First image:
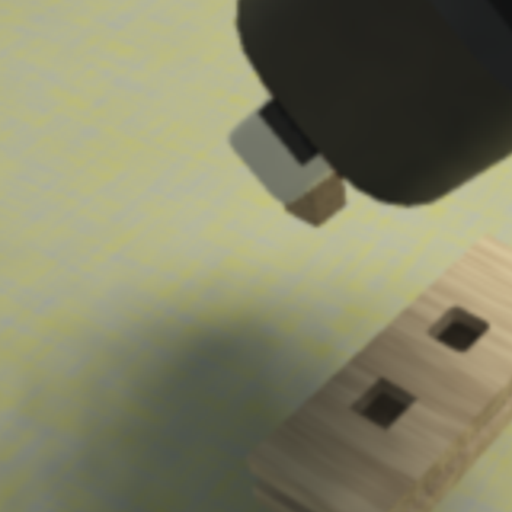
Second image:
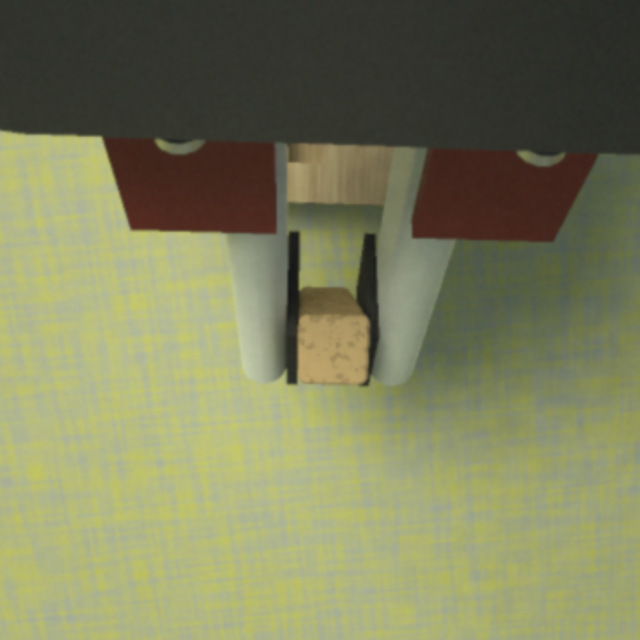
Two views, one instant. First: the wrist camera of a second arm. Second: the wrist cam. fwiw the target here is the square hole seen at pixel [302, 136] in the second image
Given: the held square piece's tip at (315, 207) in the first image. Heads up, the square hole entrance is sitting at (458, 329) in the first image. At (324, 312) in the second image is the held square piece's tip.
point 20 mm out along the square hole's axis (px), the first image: (456, 272)
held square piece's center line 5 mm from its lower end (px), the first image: (314, 192)
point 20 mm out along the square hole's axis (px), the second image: (303, 126)
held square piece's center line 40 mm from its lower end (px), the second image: (332, 344)
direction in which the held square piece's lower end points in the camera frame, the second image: [-0.04, -0.27, 0.96]
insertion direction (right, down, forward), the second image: [-0.04, -0.27, 0.96]
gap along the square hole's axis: 23.8 mm
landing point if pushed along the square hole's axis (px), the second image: (321, 300)
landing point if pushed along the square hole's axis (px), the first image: (324, 275)

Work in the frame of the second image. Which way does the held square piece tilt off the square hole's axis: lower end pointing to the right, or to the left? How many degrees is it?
0°

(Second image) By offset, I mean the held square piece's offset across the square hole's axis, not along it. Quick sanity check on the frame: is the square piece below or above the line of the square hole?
Below

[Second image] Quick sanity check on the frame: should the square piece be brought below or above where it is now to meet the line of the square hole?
Above

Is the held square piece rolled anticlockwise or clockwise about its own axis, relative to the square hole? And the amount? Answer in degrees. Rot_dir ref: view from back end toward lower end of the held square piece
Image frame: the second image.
0°

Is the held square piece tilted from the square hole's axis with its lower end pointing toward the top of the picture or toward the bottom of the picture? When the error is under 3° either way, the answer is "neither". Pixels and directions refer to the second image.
neither

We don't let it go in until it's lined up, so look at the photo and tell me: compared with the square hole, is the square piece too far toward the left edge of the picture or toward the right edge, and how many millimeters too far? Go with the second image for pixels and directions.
Toward the right edge, 4.2 mm

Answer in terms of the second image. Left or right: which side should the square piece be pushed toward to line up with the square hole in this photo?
left

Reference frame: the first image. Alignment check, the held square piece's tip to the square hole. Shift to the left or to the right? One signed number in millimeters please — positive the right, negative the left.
31.5

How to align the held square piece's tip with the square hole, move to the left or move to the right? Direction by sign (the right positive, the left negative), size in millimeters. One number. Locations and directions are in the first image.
31.5
